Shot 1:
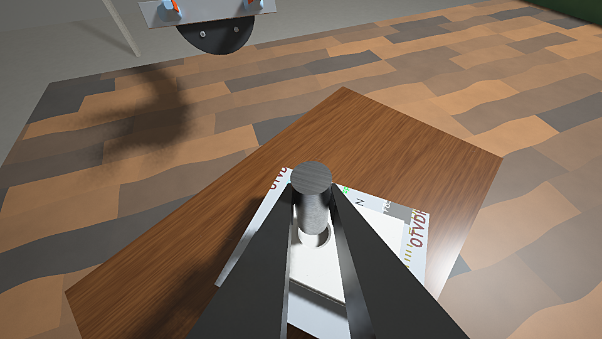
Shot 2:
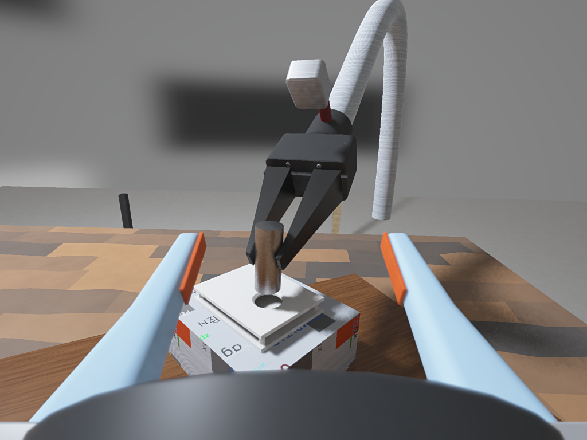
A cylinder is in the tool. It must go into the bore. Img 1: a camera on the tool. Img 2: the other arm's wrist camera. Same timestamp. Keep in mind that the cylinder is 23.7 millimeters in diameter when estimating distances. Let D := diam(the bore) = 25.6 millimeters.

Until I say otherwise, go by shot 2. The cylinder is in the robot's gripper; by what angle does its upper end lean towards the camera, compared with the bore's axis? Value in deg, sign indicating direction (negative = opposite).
1

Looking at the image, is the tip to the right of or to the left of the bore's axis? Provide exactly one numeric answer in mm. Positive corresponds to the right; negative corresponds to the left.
-1

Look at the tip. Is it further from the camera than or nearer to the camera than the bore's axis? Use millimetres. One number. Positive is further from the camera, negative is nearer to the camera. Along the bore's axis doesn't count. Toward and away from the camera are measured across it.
-3
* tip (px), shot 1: (312, 220)
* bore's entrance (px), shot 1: (313, 231)
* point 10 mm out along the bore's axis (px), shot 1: (313, 226)
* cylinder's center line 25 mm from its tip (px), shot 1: (311, 205)
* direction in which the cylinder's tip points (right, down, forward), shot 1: [0.06, 0.60, 0.80]
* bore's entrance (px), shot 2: (268, 299)
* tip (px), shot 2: (267, 287)
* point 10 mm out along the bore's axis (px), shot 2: (268, 289)
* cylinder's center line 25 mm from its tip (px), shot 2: (268, 261)
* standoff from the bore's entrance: 14 mm
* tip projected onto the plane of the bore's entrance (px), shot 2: (267, 301)
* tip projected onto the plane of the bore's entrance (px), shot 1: (312, 227)

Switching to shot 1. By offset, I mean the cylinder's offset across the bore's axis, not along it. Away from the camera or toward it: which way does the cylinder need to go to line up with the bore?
toward

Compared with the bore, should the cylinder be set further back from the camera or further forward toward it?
Further forward
